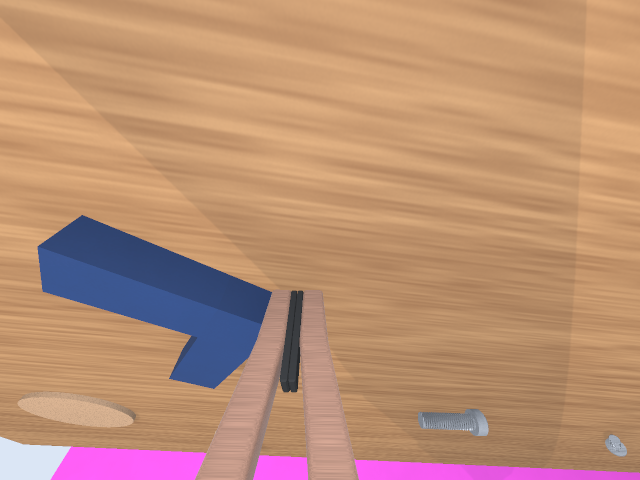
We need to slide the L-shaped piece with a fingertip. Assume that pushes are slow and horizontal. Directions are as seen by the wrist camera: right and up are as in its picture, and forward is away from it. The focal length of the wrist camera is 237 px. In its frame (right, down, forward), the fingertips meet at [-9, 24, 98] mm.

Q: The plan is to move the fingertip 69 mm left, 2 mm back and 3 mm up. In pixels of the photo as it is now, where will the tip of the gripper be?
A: [128, 290]

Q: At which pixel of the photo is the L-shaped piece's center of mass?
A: [195, 321]

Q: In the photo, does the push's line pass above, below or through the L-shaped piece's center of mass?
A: Above it

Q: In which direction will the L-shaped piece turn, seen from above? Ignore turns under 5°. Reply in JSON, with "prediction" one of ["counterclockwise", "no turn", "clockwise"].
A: {"prediction": "counterclockwise"}
